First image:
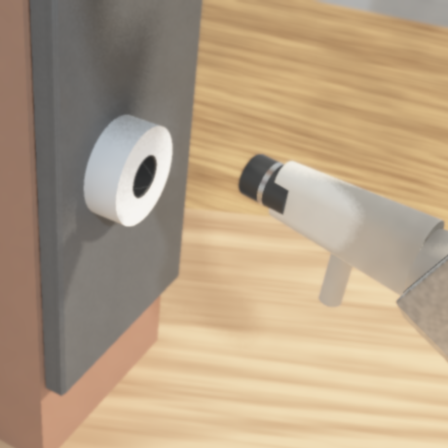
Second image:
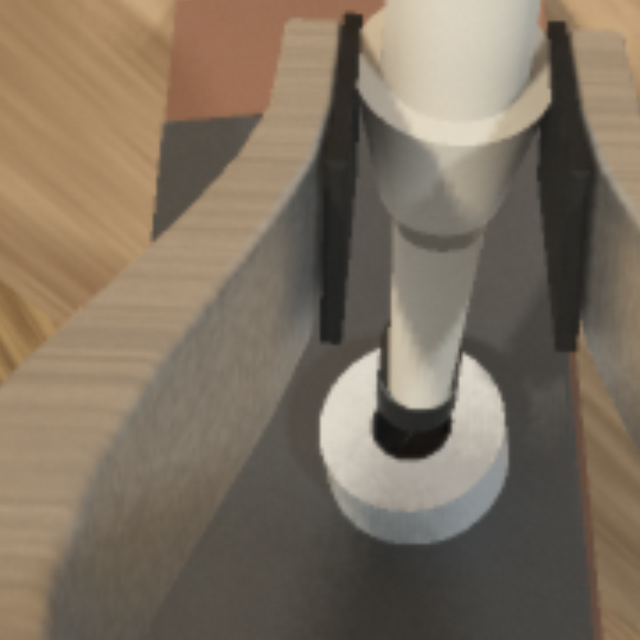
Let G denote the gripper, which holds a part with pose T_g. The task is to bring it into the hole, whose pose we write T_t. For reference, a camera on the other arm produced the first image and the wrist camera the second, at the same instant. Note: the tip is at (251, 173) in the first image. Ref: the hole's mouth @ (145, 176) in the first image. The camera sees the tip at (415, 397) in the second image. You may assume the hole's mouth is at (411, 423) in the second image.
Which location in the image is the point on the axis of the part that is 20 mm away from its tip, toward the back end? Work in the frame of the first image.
(349, 222)

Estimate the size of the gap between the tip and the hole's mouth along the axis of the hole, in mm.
23.2

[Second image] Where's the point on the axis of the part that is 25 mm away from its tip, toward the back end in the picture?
(434, 243)

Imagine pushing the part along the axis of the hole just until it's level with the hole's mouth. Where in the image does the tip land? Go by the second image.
(435, 512)

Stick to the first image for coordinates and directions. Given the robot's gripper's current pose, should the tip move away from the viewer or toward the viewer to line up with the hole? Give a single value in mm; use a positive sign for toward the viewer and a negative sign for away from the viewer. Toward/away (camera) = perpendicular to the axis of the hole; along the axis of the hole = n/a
-8.3

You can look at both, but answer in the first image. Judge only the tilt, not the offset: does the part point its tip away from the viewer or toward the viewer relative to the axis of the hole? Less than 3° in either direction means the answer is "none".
away

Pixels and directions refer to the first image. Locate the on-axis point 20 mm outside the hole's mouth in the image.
(235, 210)

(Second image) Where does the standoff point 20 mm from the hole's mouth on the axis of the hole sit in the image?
(394, 323)

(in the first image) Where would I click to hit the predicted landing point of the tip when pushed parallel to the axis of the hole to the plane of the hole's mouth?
(140, 134)

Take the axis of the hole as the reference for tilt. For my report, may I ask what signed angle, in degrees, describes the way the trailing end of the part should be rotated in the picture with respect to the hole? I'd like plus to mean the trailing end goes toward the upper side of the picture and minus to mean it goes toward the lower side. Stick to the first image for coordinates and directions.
+6.6°

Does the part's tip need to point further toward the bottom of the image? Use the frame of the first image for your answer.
Yes

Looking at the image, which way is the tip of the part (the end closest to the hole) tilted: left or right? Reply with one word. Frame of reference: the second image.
left

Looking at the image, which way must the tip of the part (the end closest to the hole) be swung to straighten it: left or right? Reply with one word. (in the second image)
right
